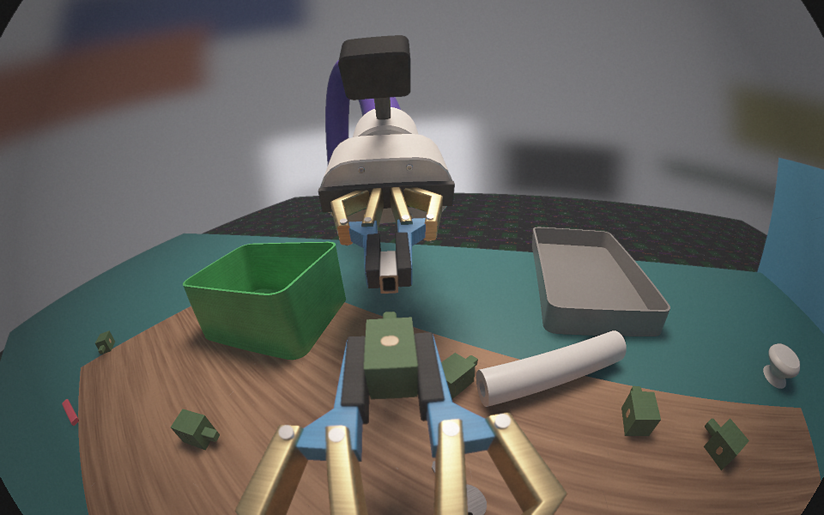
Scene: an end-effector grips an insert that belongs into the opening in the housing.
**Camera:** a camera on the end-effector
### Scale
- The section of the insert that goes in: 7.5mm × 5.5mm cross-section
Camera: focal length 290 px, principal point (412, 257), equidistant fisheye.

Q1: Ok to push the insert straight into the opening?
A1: Yes. It's lined up and straight, so push it straight in.
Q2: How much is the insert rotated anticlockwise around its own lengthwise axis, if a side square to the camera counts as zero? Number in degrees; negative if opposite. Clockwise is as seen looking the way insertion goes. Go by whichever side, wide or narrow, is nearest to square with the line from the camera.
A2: 2
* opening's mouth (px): (389, 284)
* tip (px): (389, 317)
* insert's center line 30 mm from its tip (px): (392, 373)
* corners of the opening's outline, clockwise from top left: (382, 278), (394, 277), (395, 290), (383, 291)
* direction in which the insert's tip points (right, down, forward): [-0.08, -0.50, 0.86]
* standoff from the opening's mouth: 24 mm
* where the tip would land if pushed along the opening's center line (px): (389, 284)
